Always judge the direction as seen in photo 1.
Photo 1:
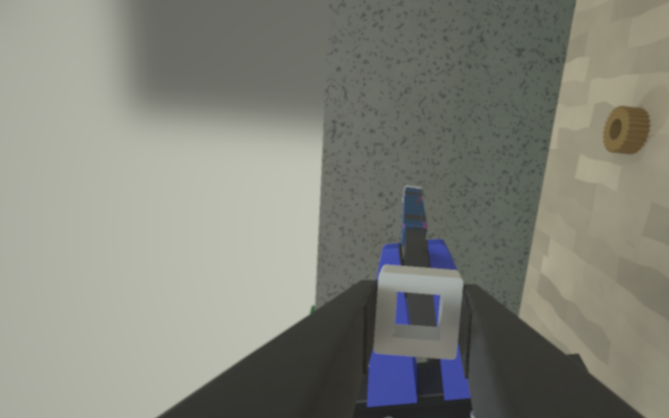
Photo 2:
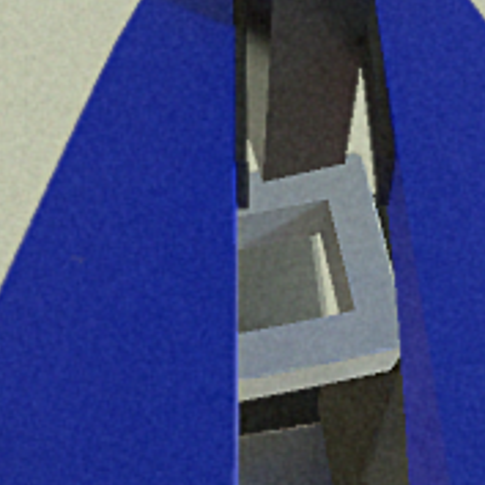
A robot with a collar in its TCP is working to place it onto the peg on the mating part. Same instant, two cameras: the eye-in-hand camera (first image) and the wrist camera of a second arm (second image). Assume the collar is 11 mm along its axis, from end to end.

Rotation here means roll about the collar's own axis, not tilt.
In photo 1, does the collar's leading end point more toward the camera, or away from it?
away
